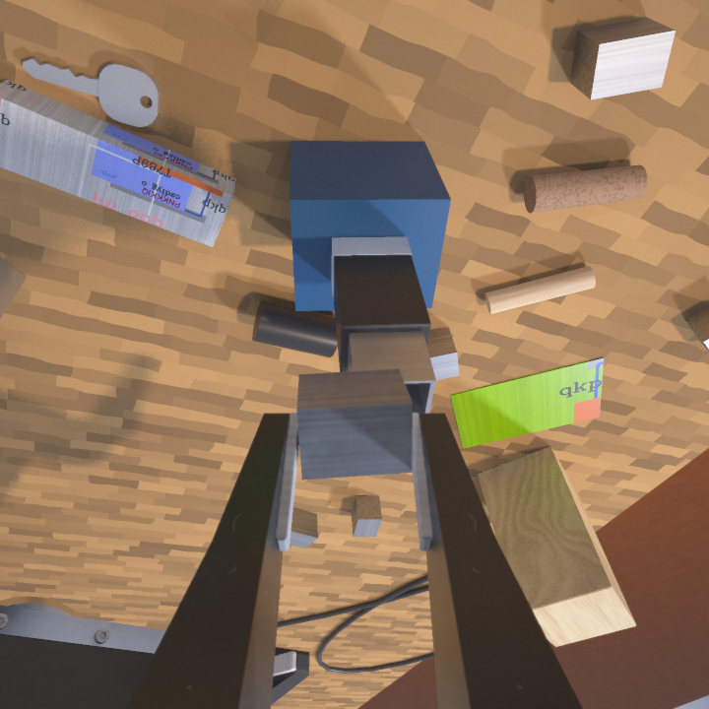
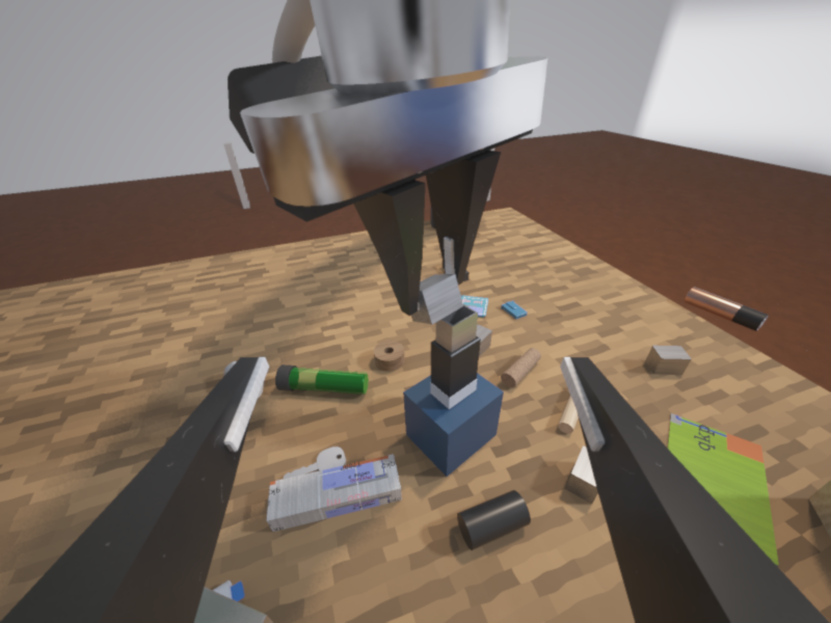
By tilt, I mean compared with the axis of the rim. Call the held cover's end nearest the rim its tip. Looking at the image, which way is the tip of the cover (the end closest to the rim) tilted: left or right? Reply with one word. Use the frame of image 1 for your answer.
left
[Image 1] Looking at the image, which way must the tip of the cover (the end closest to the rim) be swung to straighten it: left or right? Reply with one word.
right
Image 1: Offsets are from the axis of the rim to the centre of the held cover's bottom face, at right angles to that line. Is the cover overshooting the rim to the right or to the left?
left
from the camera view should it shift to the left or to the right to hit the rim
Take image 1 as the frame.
to the right
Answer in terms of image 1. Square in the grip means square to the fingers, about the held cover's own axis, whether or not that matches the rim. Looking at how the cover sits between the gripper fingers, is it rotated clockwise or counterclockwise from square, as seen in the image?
Counterclockwise
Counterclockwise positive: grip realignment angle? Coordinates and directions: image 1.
-2°
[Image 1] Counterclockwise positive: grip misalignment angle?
+2°
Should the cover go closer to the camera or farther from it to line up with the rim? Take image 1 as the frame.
Farther
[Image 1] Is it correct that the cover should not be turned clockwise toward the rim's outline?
No
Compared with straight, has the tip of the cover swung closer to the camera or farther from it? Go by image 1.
farther
